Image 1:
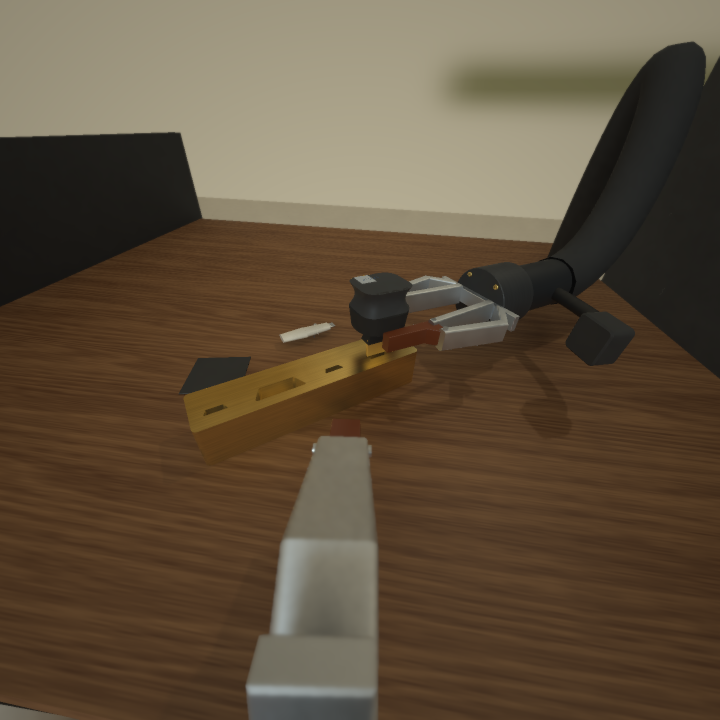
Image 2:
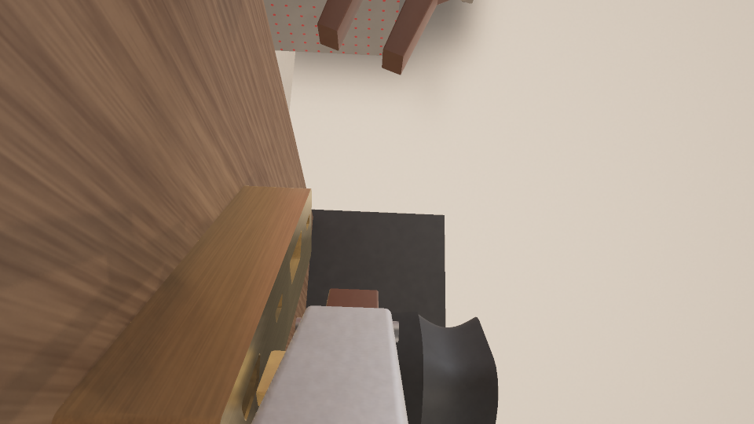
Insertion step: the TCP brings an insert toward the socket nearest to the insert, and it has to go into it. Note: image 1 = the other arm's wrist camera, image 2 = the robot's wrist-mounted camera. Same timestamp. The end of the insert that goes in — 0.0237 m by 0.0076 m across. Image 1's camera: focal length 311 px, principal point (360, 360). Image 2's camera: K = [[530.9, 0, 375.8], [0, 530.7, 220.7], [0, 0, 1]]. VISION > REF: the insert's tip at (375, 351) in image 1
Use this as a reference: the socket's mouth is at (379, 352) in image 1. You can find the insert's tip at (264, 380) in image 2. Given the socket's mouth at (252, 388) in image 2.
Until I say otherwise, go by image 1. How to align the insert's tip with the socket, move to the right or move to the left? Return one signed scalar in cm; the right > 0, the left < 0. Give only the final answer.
0.34
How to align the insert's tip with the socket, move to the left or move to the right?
Right
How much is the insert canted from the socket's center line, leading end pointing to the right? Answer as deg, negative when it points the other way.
0.3
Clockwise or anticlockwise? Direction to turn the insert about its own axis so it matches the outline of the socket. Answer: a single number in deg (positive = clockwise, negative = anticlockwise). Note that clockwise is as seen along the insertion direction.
-2.9
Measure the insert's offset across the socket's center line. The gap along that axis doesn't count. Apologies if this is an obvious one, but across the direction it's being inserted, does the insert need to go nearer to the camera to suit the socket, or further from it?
further
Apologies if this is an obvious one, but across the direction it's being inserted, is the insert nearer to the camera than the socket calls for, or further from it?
nearer
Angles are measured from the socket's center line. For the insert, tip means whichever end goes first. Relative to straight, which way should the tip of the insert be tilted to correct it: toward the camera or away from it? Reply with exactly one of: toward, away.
away
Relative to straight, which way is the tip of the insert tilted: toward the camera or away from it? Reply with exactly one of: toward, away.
toward
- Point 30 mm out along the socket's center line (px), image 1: (381, 324)
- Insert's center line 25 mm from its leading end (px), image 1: (377, 327)
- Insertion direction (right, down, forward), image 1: [-0.03, 0.79, 0.61]
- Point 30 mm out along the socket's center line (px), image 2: (352, 392)
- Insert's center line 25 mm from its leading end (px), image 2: (345, 385)
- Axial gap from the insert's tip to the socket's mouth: 0.28 cm
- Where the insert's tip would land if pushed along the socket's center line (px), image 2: (255, 379)
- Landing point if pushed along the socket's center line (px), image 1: (375, 353)
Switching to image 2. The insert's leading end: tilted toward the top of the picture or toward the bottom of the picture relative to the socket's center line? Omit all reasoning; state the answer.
Up
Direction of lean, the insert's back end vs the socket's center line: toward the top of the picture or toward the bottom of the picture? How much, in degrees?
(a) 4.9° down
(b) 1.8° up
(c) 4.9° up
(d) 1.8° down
d
